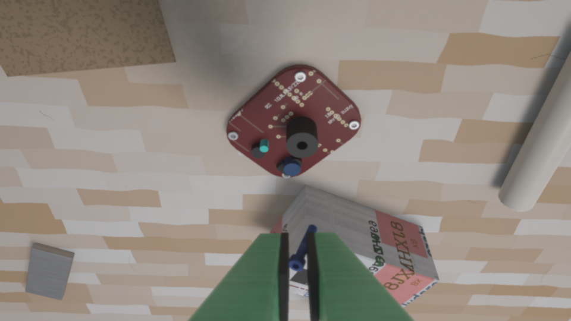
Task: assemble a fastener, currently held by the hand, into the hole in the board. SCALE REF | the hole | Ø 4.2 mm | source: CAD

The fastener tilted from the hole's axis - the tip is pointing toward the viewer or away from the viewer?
away

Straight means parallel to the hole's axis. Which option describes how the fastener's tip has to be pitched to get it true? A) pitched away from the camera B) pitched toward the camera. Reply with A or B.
B

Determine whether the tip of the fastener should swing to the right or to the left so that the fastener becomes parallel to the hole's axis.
left

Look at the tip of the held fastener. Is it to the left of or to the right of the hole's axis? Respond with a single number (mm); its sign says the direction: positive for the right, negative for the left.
2.4

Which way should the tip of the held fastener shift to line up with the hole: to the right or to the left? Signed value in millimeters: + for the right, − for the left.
-2.4

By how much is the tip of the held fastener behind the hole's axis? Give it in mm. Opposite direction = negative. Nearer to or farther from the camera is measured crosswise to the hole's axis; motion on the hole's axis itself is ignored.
2.0

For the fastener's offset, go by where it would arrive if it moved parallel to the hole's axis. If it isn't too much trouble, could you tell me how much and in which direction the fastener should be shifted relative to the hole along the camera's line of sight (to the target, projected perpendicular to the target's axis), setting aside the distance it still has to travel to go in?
2.0 mm toward the camera

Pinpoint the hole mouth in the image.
[302, 145]

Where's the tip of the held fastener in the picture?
[313, 227]

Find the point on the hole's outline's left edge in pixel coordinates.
[296, 145]

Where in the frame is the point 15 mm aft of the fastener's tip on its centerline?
[297, 262]

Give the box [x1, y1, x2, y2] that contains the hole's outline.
[296, 141, 307, 149]

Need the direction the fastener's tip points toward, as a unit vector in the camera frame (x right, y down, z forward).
[0.36, -0.53, 0.77]

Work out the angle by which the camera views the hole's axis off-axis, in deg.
39 degrees

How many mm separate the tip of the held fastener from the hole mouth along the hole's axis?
38.5 mm

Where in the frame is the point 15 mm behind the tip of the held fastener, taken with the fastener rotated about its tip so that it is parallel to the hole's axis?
[315, 268]

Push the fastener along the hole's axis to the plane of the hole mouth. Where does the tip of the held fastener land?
[308, 149]
